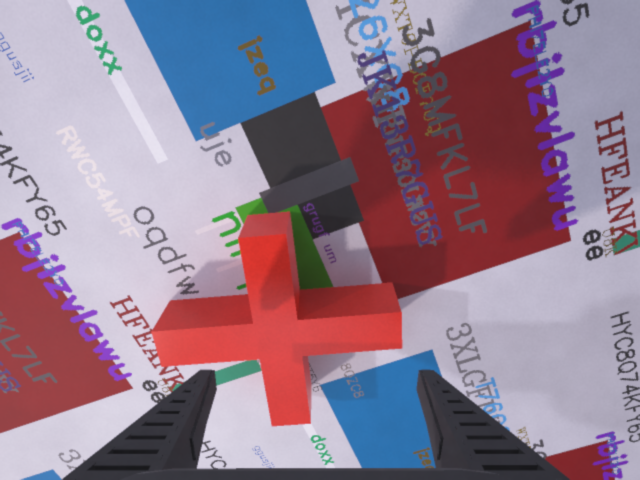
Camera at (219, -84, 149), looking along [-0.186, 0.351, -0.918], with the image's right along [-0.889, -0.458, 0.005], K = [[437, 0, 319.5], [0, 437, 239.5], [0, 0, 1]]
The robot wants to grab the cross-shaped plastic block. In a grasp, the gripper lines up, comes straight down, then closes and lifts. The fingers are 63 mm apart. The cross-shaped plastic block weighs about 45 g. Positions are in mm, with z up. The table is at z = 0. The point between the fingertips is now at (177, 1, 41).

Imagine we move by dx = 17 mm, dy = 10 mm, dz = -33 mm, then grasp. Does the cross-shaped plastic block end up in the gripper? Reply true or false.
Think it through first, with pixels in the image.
Open fingertips: (182, 322) and (347, 322)
Their height above the table: 8 mm
Way in: a finger hits the cross-shaped plastic block at (352, 333).
Answer: false
